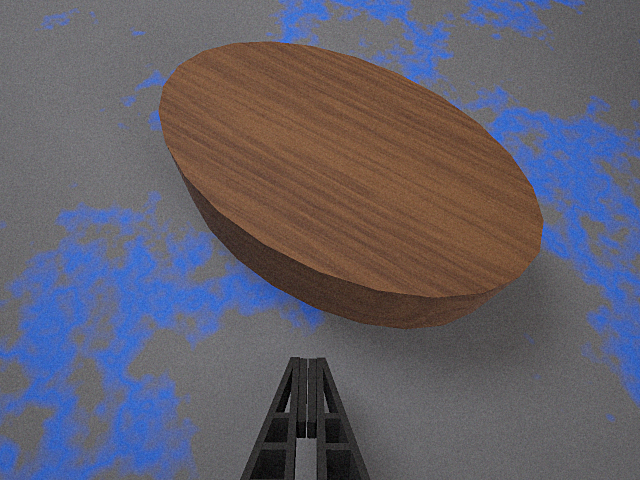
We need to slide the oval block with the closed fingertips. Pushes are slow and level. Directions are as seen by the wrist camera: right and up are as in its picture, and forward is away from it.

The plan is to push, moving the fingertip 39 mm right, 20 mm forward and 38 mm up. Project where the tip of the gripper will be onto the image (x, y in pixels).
(434, 223)

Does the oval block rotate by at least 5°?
Yes.
